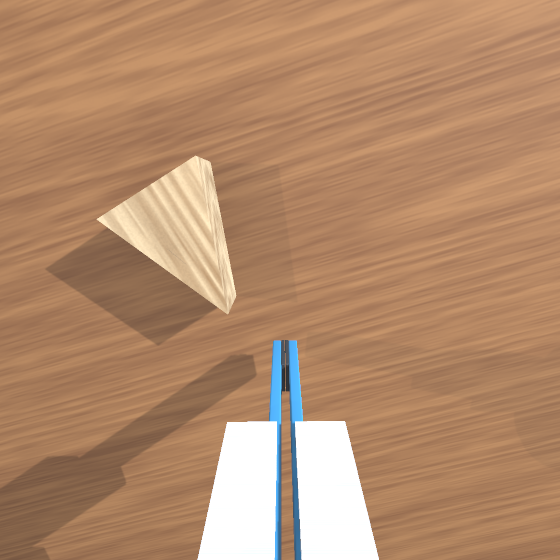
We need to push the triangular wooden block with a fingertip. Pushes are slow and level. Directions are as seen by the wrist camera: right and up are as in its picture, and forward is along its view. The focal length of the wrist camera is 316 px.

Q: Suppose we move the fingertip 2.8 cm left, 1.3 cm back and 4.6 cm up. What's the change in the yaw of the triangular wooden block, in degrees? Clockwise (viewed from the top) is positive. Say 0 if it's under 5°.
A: 7
